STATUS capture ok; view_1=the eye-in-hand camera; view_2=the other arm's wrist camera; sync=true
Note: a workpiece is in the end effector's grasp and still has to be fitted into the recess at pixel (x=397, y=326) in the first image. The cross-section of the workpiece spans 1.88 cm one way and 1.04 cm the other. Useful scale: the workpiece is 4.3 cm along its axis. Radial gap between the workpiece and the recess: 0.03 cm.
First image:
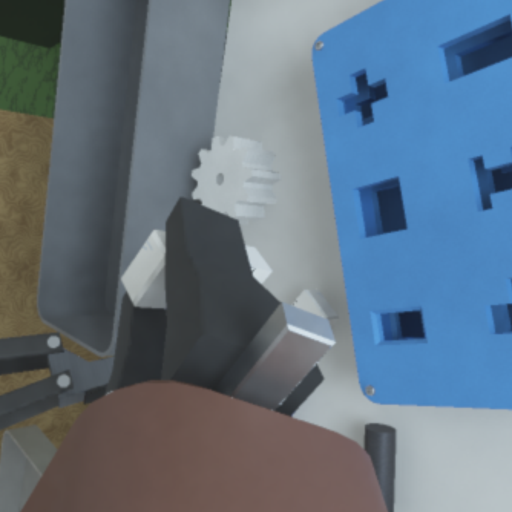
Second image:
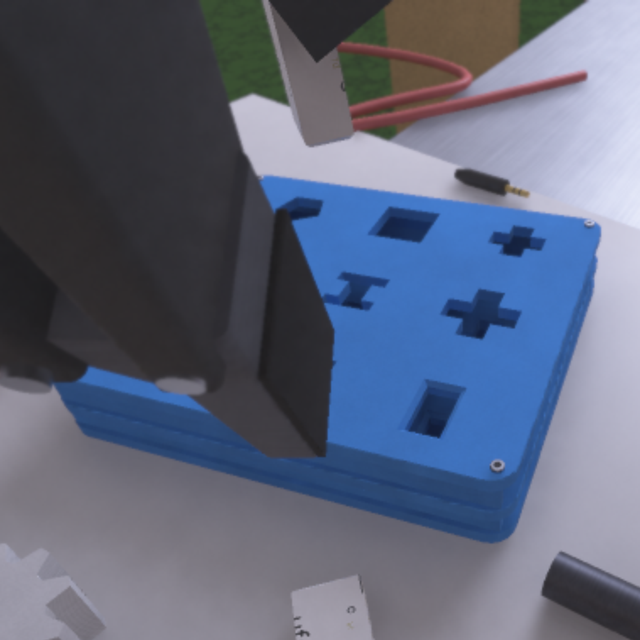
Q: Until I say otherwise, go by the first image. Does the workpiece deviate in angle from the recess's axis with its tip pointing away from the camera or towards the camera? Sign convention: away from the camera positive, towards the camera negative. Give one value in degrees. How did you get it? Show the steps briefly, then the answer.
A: If it were straight, the workpiece would be seen about 44° from end-on
It's seen about 42° from end-on
Its rear end leans 44 - 42 = 2° towards the camera, so its tip points away from the camera
Final answer: +2
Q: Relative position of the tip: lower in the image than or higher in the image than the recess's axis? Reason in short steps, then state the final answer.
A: Tip at (248, 280), recess at (397, 326)
Gap along the axis ≈ 81.0 mm
Pushed straight in, it lands at (388, 276)
Its miss has a component of 50.9 px up in the image
Scale that way ≈ 2.54 px/mm
Offset = 50.9 / 2.54 = 20.0 mm
Final answer: Higher
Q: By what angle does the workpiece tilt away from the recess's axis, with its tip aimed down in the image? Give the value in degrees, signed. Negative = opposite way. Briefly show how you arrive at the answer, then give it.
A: Tip at (248, 280)
30 mm back along its center line: (176, 272)
If it were straight, that would be at (173, 283)
The difference has a component of 10.5 px up in the image
At about 3.56 px/mm, that's 10.5 / 3.56 = 2.9 mm
Its rear end leans asin(2.9 / 30) = 6° that way, so its tip points down in the image
Final answer: +6
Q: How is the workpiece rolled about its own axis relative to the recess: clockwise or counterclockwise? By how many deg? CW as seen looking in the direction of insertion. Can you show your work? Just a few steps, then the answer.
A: Across its tip, its midline runs from (233, 299) to (263, 261)
Matched to the recess, that would run from (228, 283) to (269, 277)
So it's rolled about 37° counterclockwise
Final answer: 37° counterclockwise
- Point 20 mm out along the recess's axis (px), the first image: (369, 330)
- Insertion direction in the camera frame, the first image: [0.78, 0.04, 0.63]
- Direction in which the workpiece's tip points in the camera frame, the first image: [0.75, 0.14, 0.65]
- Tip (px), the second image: (324, 131)
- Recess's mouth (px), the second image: (432, 407)
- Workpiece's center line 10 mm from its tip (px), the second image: (312, 83)
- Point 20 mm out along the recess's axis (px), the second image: (428, 357)
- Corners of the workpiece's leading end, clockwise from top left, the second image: (299, 125), (335, 117), (350, 138), (310, 147)
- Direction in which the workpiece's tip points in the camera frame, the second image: [0.11, 0.75, 0.65]
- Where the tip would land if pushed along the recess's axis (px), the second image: (371, 395)
